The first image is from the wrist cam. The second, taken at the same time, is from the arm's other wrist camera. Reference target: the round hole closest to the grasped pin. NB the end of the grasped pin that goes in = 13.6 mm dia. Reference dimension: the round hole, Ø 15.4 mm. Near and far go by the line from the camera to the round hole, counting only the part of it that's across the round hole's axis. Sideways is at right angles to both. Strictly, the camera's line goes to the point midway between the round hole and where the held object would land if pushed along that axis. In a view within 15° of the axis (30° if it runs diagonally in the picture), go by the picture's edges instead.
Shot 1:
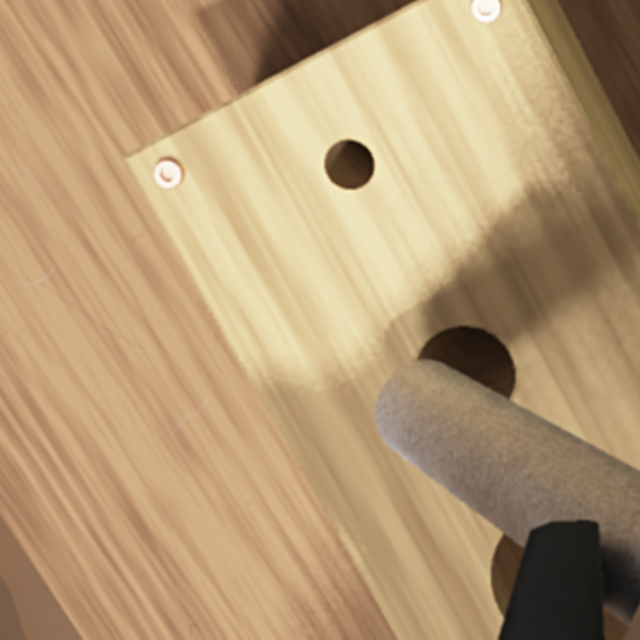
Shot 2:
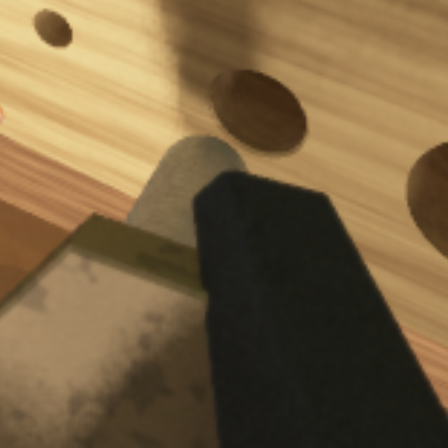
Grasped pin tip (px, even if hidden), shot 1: [415, 404]
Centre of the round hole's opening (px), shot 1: [464, 376]
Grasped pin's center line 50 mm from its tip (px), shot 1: [611, 530]
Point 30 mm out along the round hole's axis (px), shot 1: [436, 460]
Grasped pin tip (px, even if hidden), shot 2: [204, 177]
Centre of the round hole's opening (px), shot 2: [256, 113]
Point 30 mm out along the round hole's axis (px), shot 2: [175, 242]
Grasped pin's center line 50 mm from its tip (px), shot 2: [160, 282]
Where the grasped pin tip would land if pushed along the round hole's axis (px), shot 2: [235, 128]
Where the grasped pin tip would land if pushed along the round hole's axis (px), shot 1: [428, 373]
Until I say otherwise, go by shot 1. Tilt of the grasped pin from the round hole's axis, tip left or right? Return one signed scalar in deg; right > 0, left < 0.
-29
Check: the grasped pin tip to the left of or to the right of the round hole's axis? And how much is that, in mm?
Left, 5.2 mm
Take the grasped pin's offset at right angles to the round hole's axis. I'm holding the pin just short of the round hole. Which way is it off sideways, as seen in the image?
Left.
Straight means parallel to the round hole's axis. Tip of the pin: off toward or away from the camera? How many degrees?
Away, 17°
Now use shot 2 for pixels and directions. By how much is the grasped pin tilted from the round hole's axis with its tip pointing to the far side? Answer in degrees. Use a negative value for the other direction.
+34
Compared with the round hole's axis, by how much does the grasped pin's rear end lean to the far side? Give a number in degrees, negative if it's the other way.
-34
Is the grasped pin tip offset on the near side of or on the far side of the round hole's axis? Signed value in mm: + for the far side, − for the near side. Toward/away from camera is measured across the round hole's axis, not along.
+5.3
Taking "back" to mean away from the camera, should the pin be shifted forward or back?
forward
